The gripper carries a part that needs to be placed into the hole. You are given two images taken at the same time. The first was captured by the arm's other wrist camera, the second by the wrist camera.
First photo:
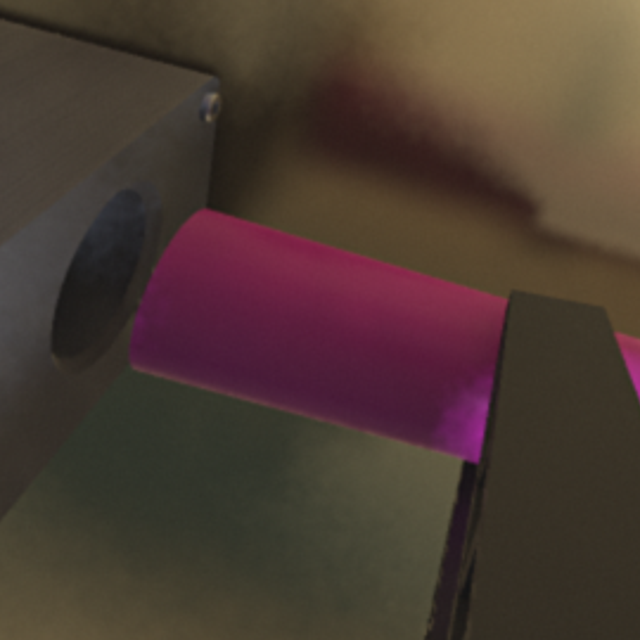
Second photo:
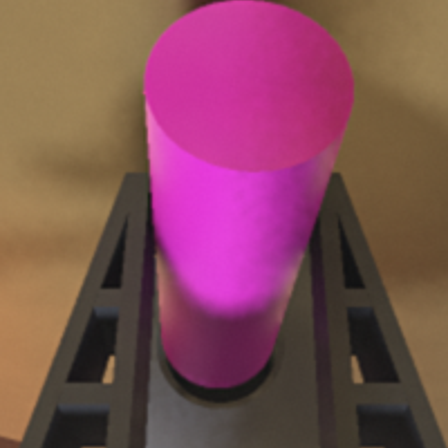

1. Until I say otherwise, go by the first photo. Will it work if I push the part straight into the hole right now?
Not yet. Swing the part's rear end 3 deg toward the top of the picture, pivoting on its tip. Then slide it straight in.
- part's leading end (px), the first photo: (175, 287)
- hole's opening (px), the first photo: (112, 275)
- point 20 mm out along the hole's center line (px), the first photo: (232, 303)
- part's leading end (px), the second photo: (218, 331)
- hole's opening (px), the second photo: (220, 345)
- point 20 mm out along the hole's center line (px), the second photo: (219, 318)
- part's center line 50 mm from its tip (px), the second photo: (228, 247)
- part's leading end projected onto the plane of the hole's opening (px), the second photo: (218, 344)
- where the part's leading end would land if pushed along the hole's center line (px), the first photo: (112, 272)
